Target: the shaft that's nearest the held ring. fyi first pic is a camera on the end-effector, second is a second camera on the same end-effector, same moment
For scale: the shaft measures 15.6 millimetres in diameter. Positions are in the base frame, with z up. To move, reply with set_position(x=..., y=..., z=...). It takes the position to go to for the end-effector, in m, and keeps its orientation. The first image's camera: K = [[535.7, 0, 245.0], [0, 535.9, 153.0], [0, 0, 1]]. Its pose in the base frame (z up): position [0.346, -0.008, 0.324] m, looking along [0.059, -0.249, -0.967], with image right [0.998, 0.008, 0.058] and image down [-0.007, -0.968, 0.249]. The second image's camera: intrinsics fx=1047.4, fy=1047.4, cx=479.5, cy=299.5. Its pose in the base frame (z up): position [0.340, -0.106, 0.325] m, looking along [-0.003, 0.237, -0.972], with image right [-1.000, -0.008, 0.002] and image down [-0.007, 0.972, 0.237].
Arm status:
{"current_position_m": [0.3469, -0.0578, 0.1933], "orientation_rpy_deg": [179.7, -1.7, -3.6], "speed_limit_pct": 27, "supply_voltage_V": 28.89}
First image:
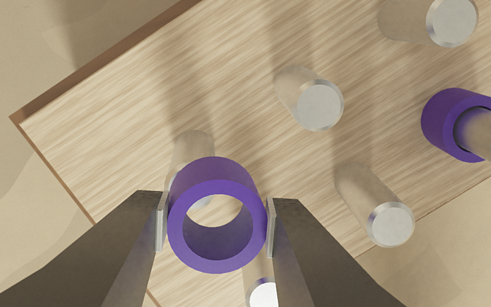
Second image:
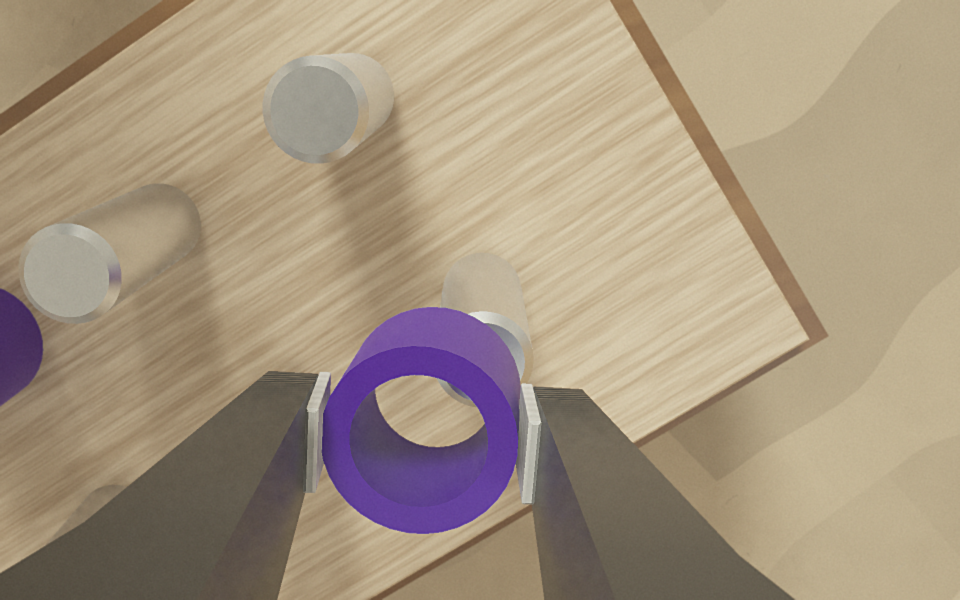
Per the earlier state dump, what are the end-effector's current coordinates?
[0.3469, -0.0578, 0.1933]
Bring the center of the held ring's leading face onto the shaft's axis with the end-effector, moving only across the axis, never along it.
set_position(x=0.3400, y=-0.0585, z=0.1933)
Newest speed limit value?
27%
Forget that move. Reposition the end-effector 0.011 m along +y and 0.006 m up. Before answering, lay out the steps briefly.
Now at [0.3469, -0.0578, 0.1933]
Move by [0.0000, 0.0110, 0.0060]
x: 0.3469 + 0.0000 = 0.3469
y: -0.0578 + 0.0110 = -0.0468
z: 0.1933 + 0.0060 = 0.1993
Answer: set_position(x=0.3469, y=-0.0468, z=0.1993)
